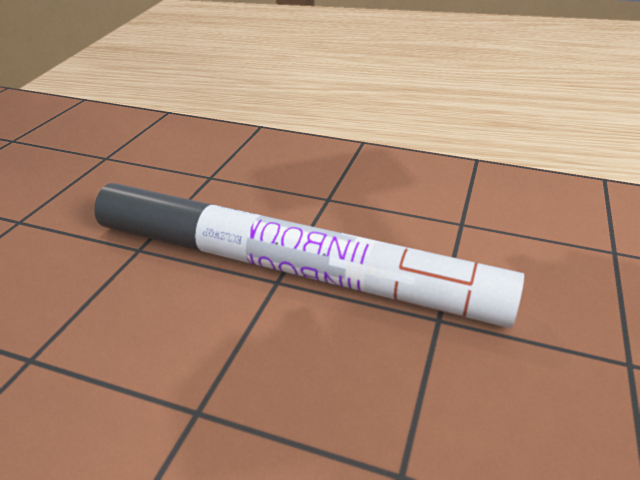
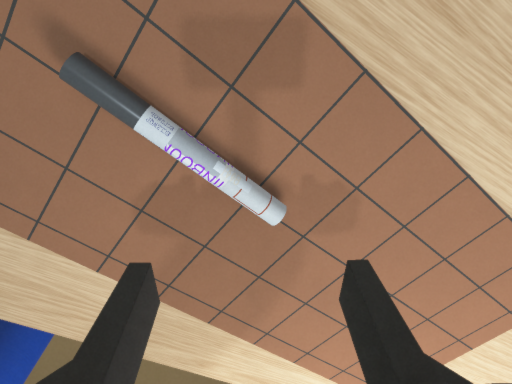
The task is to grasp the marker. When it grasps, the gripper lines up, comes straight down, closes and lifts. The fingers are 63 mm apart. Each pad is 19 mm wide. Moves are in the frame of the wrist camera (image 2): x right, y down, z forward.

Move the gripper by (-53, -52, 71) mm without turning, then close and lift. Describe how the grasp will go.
A finger hits the marker on the way in.
